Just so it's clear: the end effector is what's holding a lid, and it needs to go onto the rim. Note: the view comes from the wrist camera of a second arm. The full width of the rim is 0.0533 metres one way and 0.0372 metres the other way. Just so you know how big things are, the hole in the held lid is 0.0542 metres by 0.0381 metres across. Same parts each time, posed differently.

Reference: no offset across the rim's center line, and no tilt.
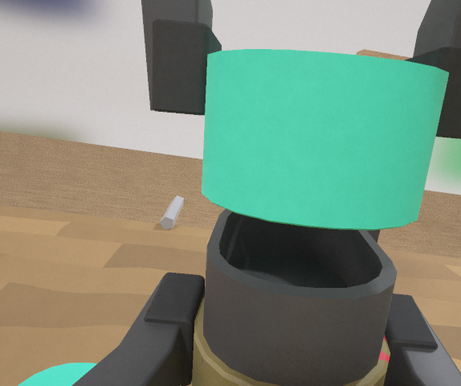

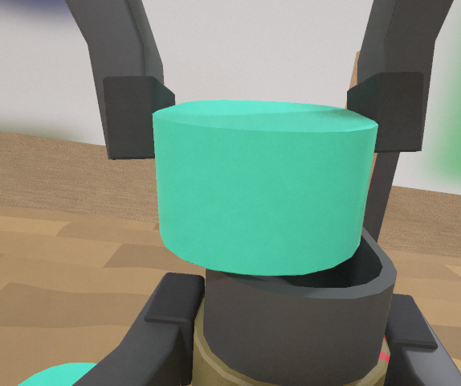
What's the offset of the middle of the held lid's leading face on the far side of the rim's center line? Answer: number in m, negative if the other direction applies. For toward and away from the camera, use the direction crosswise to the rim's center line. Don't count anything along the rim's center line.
+0.0032
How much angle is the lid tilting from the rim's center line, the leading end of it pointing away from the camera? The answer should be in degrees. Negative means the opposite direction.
+5
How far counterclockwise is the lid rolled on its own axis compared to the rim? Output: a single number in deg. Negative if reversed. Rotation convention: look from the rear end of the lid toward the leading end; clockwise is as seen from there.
-1
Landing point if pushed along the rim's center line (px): (260, 226)

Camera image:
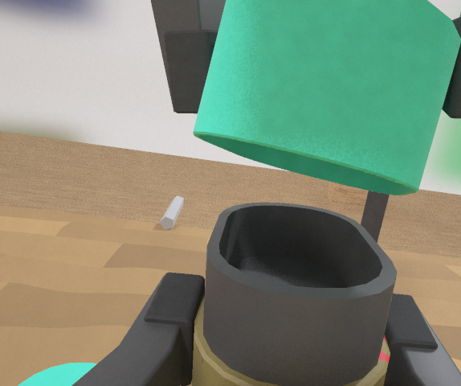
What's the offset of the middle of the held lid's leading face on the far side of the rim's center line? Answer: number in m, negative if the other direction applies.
-0.0027
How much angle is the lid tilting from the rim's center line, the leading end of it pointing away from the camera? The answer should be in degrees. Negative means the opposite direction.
-13
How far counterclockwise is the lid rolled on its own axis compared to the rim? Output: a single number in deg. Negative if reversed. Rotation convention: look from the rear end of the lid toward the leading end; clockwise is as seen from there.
-18
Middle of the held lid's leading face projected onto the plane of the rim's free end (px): (299, 240)

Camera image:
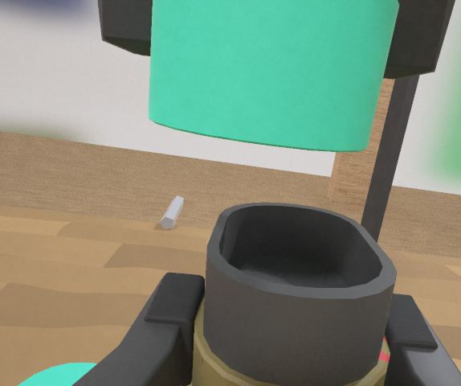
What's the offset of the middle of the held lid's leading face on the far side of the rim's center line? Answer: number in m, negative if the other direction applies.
+0.0020
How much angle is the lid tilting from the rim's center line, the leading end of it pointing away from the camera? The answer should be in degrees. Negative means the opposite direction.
+2
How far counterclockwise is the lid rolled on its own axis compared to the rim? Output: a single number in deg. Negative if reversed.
0
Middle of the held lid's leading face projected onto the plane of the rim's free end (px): (251, 227)

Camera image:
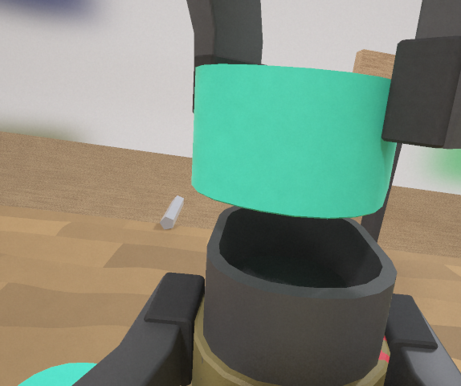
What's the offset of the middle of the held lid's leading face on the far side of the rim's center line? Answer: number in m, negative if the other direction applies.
+0.0076
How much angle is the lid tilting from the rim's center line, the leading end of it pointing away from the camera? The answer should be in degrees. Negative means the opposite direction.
0
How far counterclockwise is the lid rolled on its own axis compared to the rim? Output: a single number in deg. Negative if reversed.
-23
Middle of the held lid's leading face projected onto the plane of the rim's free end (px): (293, 224)

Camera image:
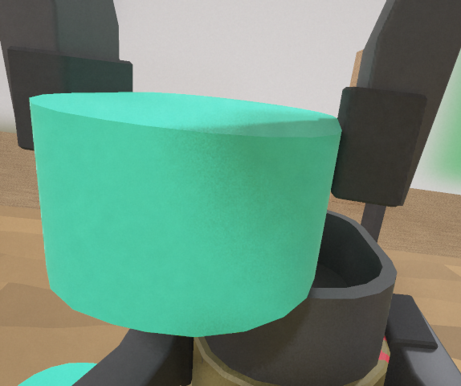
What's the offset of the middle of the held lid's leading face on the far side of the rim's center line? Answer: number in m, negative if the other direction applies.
-0.0129
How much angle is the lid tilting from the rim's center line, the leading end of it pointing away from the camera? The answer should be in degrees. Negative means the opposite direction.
+4
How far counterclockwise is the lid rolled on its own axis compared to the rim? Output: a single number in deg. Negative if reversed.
-10
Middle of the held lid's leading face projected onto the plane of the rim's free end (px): (208, 251)

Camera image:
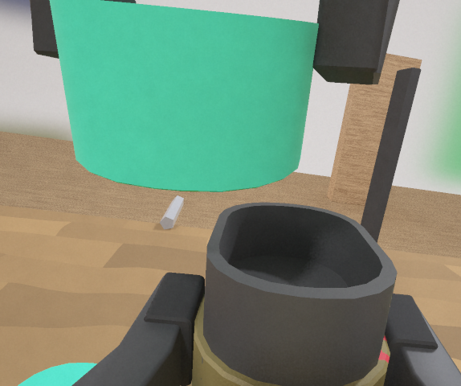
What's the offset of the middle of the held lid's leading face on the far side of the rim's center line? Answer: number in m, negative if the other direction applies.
+0.0014
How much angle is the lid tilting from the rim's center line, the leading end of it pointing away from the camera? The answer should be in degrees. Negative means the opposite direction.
+12
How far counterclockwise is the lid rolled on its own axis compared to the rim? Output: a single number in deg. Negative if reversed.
0
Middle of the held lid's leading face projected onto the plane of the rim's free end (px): (199, 225)

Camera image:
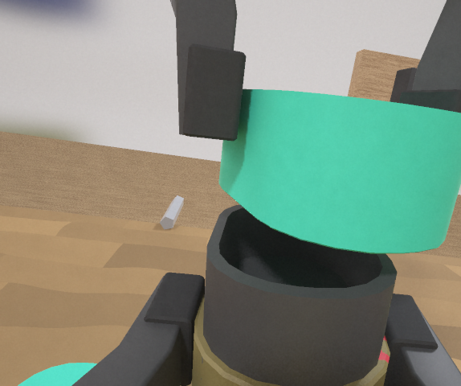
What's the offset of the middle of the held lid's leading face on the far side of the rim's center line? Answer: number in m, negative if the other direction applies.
+0.0048
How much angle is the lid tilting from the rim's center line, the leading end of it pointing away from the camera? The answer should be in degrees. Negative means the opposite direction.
0
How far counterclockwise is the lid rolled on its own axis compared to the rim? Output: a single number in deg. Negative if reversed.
+24
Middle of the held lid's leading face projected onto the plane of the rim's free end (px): (313, 230)
